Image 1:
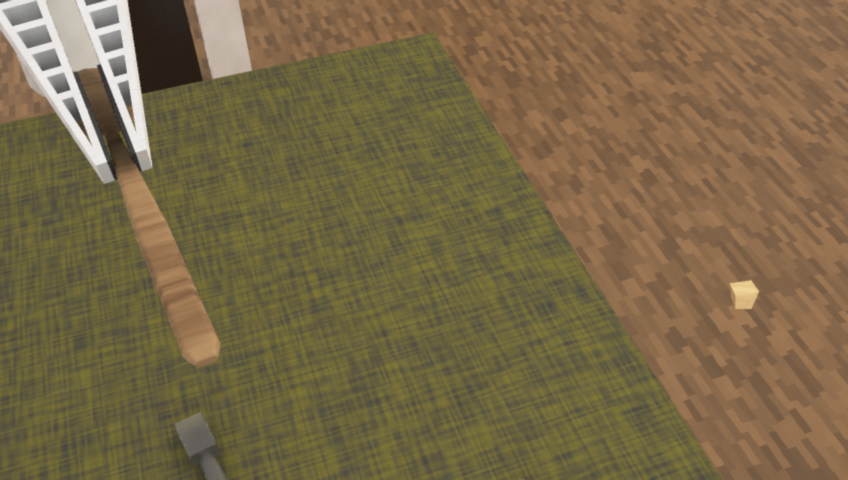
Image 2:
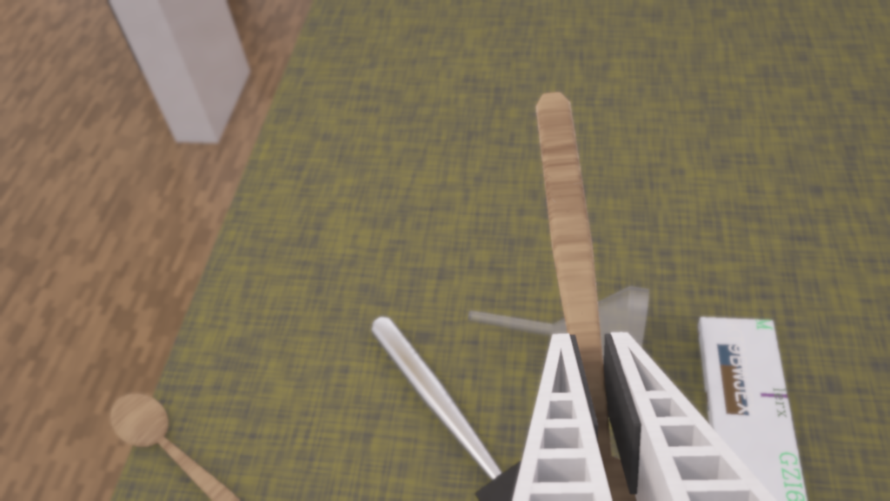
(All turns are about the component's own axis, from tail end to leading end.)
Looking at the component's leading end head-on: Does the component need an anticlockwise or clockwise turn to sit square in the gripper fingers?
Anticlockwise
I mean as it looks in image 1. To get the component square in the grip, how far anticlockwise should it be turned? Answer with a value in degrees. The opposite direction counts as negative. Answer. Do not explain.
4.1
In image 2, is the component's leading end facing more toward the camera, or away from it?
Away
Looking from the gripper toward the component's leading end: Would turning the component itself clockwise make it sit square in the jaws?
Yes
